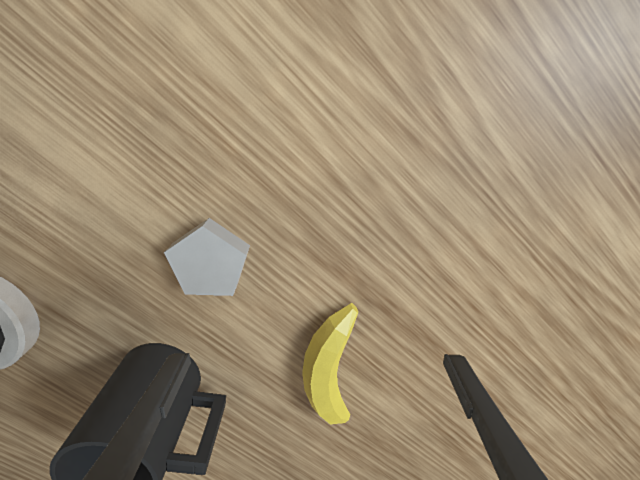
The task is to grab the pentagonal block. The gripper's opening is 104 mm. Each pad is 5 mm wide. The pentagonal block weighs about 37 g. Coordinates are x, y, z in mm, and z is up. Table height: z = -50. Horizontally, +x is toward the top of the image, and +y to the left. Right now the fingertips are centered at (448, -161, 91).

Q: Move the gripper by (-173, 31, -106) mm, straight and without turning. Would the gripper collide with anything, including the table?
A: Yes

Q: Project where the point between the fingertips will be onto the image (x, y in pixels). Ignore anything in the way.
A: (282, 434)
